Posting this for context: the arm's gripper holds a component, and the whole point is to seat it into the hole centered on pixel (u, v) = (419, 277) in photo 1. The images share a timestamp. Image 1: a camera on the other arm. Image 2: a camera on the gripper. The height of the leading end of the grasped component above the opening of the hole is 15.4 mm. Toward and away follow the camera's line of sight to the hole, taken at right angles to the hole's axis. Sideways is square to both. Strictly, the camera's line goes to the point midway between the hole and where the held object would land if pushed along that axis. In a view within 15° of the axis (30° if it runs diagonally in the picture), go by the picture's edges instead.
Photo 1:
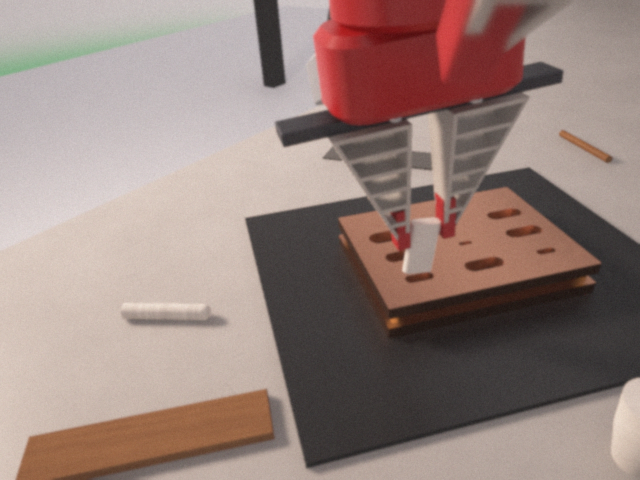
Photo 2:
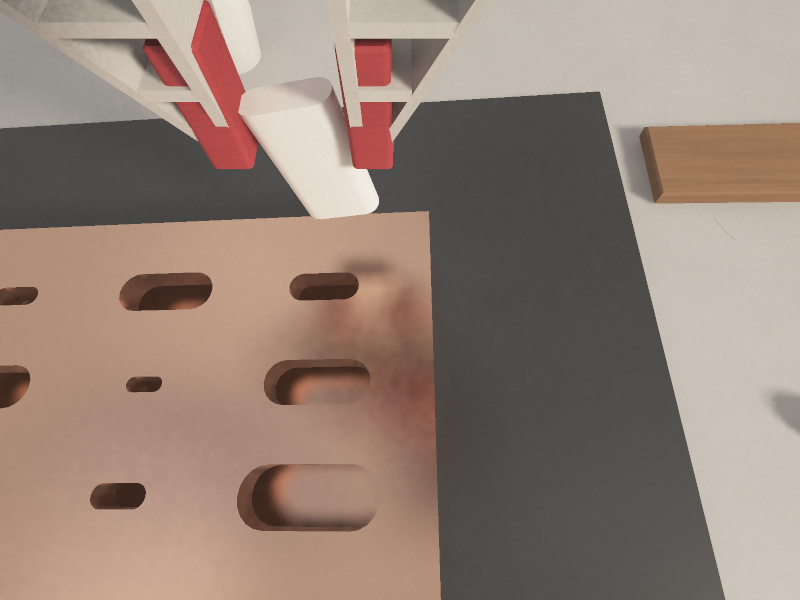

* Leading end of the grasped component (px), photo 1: (417, 269)
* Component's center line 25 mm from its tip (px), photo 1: (424, 228)
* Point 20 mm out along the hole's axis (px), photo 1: (421, 247)
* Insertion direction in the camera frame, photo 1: [0.07, 0.84, 0.54]
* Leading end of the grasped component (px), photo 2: (343, 205)
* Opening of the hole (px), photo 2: (323, 286)
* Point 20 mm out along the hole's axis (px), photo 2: (298, 244)
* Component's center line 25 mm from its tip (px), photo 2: (294, 116)
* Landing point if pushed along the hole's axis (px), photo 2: (356, 241)
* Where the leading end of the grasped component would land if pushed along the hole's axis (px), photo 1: (415, 292)

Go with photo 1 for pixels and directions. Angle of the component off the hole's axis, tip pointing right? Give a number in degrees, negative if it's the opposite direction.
-6

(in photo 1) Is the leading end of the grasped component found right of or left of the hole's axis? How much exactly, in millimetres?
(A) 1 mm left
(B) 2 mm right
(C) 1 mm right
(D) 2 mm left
D

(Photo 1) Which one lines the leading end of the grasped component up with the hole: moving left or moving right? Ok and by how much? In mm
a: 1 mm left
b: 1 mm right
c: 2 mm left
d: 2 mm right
d

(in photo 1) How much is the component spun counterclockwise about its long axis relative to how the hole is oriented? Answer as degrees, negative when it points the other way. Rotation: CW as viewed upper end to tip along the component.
0

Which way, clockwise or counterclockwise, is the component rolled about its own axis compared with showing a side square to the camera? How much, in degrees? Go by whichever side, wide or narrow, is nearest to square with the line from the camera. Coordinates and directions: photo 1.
Counterclockwise, 29 degrees

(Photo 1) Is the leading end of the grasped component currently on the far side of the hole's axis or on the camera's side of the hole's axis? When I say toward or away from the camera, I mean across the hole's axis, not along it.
Camera's side

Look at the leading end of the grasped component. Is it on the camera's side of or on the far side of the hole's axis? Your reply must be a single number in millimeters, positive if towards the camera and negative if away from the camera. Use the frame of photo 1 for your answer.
14

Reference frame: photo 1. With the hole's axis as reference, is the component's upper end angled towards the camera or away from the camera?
Away

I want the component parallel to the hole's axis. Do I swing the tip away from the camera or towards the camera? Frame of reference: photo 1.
Away

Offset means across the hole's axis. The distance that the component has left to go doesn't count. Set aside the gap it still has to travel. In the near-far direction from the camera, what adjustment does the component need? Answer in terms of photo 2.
Move it nearer the camera.

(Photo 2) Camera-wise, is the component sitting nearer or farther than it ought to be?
farther
